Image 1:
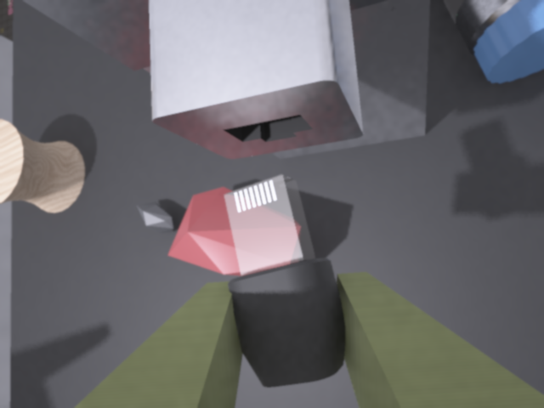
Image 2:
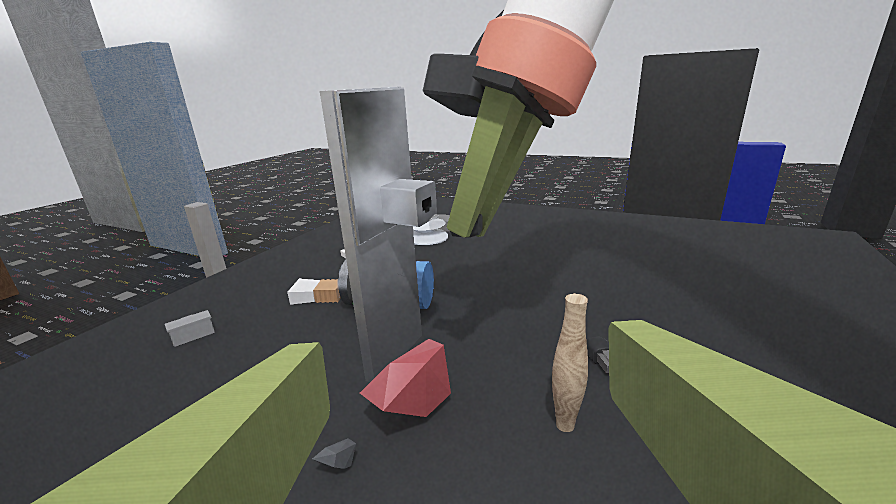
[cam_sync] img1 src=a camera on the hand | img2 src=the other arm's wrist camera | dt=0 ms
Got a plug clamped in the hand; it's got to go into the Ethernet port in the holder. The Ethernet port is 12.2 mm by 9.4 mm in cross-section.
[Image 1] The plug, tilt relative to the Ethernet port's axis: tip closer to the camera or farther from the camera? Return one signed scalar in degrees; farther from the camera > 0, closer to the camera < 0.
+3
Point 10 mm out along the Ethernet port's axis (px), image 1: (273, 193)
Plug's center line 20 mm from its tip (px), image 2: (461, 223)
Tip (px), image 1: (260, 186)
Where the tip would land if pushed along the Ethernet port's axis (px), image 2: (423, 220)
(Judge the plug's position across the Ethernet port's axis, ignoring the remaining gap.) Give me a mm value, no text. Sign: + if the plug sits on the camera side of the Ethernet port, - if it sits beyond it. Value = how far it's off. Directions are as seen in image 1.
-11.5
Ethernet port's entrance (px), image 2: (426, 203)
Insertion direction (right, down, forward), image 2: [-0.89, -0.14, 0.44]
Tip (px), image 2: (432, 221)
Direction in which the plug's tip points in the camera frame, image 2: [-0.95, -0.08, 0.30]
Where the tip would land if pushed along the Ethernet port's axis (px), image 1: (257, 150)
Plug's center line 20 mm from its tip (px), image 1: (286, 297)
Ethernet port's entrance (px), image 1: (268, 129)
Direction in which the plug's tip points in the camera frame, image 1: [-0.22, -0.95, 0.20]
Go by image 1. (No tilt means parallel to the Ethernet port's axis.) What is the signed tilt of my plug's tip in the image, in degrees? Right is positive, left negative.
-9°
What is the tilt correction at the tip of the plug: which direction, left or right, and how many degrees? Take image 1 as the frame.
Right, 9°
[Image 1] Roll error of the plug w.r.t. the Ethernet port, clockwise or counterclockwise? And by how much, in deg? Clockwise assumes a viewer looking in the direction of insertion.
3° counterclockwise
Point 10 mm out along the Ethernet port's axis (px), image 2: (440, 205)
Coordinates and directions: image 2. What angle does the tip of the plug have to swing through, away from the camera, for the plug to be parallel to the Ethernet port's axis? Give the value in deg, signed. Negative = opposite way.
+9
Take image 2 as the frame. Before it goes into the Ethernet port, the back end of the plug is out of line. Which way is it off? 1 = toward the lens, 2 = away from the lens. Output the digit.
2
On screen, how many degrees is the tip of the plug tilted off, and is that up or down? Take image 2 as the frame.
3°, down
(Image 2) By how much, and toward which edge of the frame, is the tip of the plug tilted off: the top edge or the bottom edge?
3° toward the bottom edge
